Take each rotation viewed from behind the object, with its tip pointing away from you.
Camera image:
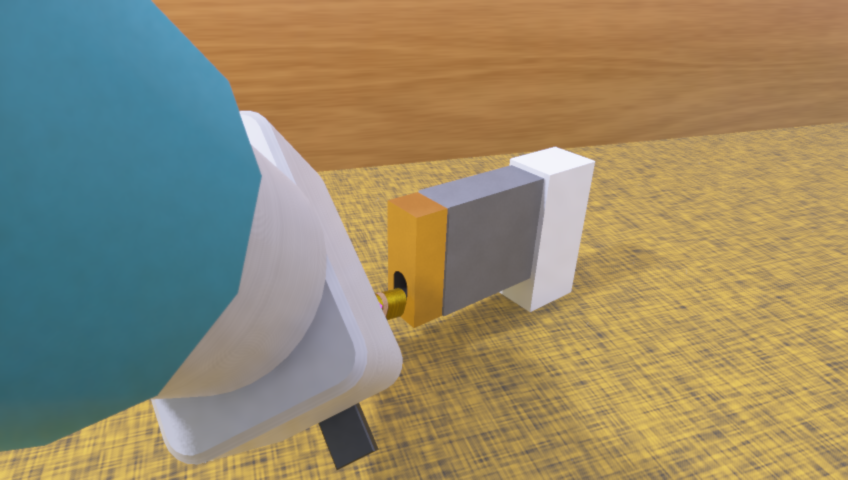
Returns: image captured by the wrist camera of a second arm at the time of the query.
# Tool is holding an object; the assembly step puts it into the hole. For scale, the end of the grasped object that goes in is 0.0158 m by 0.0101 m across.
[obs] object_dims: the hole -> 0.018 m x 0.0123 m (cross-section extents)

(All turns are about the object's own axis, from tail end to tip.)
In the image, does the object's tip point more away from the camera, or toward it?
away
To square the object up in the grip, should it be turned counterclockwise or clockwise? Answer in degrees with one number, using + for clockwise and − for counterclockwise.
28
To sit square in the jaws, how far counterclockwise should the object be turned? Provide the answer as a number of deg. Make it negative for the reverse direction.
-28
